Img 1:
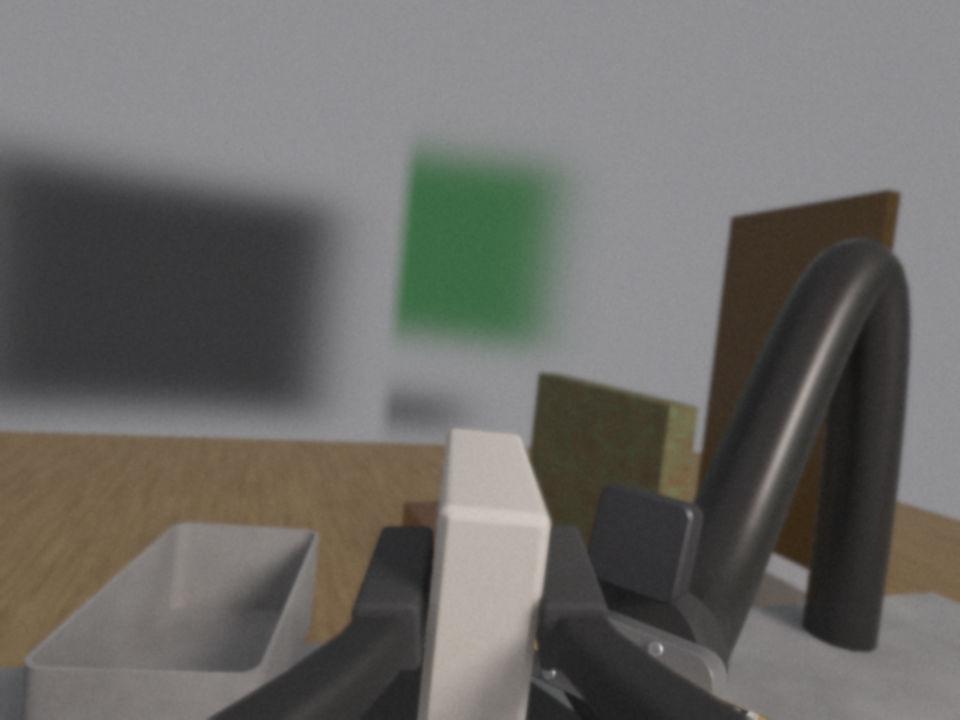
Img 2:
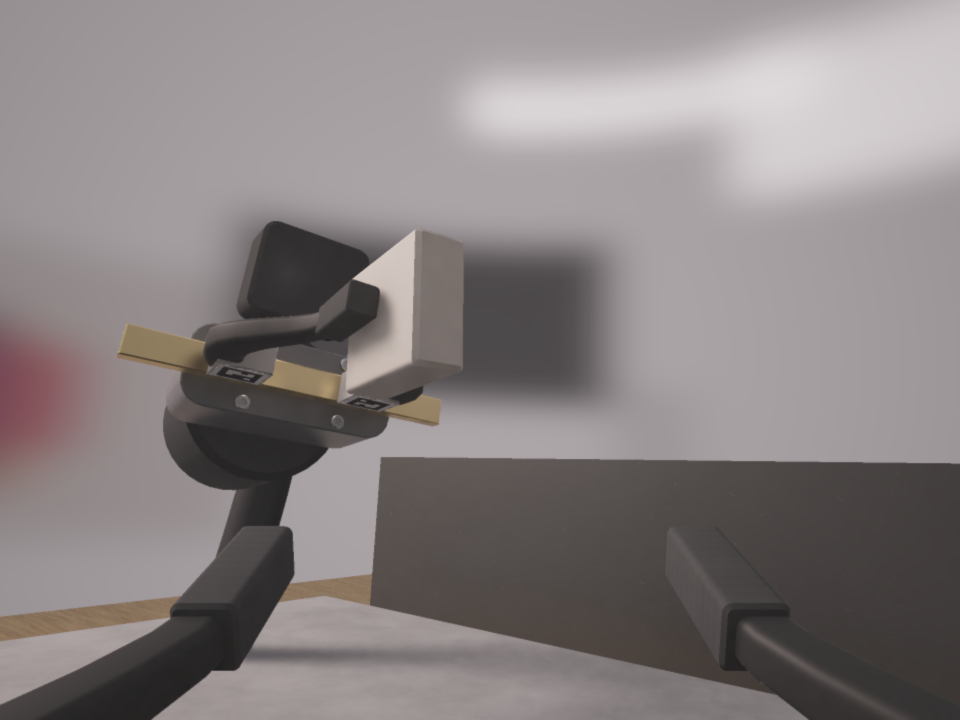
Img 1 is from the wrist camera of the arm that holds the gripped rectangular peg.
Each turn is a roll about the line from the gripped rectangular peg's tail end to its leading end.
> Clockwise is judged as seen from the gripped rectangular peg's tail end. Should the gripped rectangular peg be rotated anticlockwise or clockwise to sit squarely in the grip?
Anticlockwise
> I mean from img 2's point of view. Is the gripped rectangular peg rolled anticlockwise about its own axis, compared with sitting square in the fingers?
Yes
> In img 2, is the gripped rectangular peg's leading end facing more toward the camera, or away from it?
Toward
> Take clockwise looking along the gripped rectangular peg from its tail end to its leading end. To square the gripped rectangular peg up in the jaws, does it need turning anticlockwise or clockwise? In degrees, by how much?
Anticlockwise, 6 degrees
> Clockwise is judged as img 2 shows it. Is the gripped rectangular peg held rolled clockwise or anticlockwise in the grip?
Anticlockwise
